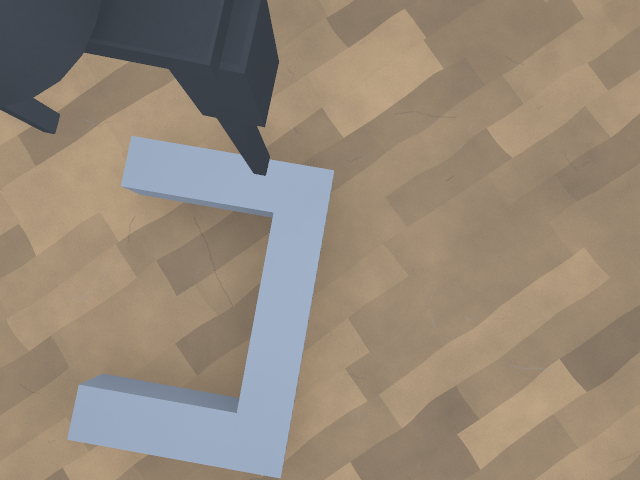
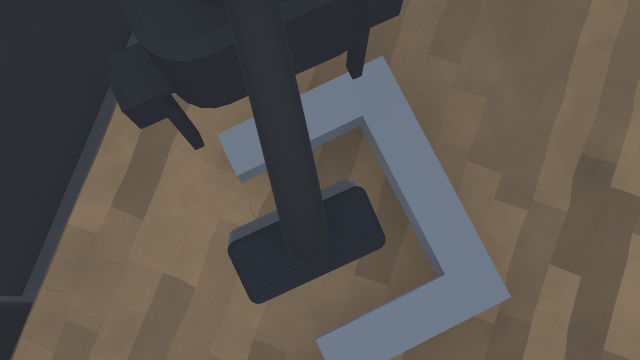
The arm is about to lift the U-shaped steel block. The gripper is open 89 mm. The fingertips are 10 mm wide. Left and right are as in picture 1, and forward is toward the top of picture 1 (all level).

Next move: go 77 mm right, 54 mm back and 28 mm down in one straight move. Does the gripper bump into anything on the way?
No.
